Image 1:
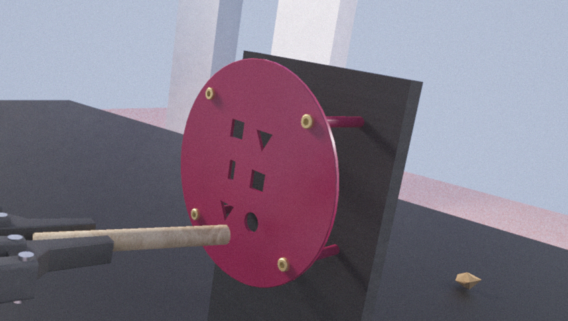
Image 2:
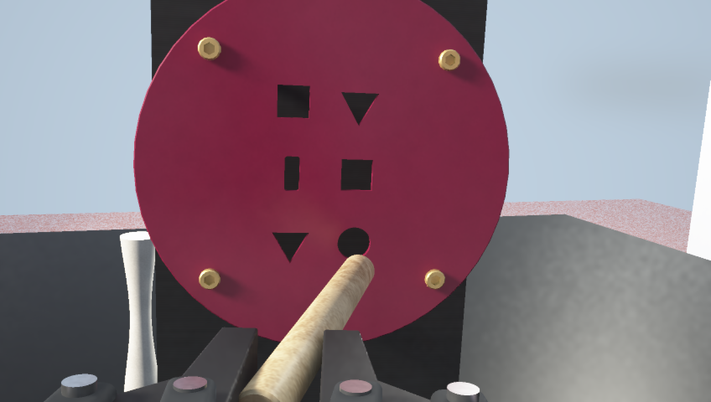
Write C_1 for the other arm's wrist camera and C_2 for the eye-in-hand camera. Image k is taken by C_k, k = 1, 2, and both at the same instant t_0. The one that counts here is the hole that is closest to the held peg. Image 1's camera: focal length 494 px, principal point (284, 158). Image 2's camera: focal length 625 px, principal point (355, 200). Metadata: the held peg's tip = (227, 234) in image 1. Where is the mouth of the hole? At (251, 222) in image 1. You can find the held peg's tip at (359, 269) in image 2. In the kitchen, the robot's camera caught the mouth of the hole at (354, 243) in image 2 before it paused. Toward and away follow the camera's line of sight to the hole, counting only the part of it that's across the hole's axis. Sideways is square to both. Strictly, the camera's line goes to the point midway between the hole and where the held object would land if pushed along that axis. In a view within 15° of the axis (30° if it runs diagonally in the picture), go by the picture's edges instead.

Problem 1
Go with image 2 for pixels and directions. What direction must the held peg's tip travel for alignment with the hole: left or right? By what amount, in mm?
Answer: 2 mm right
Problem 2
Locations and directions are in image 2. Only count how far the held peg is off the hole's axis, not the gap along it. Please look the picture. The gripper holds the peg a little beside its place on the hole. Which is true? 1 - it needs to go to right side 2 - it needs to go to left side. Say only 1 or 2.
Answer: 1
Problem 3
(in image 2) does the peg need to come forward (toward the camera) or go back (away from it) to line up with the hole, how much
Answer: forward, 3 mm
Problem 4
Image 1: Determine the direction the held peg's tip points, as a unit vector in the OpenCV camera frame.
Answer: [0.88, 0.02, 0.47]
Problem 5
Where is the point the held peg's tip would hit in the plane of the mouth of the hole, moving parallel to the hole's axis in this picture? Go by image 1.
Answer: (249, 229)
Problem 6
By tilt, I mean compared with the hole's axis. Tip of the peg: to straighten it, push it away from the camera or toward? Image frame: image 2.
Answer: Toward
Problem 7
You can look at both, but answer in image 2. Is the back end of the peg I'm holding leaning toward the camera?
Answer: Yes.
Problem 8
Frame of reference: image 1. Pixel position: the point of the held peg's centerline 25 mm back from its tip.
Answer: (173, 237)
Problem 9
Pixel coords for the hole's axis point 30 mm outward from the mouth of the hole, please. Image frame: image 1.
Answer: (200, 232)
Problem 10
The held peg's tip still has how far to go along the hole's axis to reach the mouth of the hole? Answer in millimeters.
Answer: 14 mm
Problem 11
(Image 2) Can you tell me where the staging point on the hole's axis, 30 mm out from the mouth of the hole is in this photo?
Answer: (368, 273)
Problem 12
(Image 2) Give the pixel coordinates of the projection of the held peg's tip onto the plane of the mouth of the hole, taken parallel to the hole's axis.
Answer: (353, 256)
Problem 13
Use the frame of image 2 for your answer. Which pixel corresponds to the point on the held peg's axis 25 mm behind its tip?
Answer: (338, 299)
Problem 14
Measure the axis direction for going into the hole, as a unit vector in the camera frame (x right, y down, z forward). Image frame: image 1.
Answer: [0.69, -0.05, 0.72]
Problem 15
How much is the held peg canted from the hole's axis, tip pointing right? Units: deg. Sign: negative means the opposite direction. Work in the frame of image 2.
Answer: 17.1
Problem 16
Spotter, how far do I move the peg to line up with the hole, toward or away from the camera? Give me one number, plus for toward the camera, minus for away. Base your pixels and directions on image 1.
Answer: +2 mm
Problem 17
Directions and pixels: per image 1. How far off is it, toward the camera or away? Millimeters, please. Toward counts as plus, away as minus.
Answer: -2 mm
